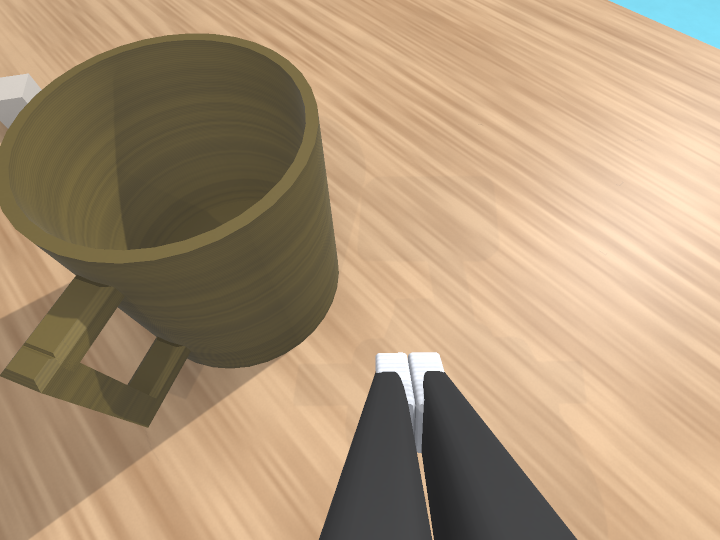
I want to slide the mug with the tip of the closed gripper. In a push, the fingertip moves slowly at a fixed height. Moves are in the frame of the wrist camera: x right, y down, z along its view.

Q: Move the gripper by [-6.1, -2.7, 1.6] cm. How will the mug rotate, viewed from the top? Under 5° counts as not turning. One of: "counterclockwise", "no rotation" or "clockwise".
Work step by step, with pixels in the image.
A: The push goes from [406, 375] to [194, 271].
In the image, it goes mostly left.
The center of mass is at [211, 242]. Projected to the push's height, it's at [188, 204].
The push's line passes below the center of mass.
Pushing left, below the center of mass, turns it clockwise.
Answer: clockwise

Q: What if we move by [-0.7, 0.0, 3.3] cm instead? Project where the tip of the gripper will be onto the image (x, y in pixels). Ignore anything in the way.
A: [376, 350]

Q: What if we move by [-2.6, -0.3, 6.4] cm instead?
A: [326, 328]

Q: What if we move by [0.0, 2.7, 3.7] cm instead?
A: [394, 427]

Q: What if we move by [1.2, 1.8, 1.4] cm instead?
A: [443, 424]

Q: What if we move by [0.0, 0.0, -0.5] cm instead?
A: [408, 380]

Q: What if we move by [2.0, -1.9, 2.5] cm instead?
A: [461, 296]

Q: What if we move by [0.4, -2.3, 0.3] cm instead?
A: [419, 286]

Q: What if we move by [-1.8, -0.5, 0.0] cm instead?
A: [337, 355]
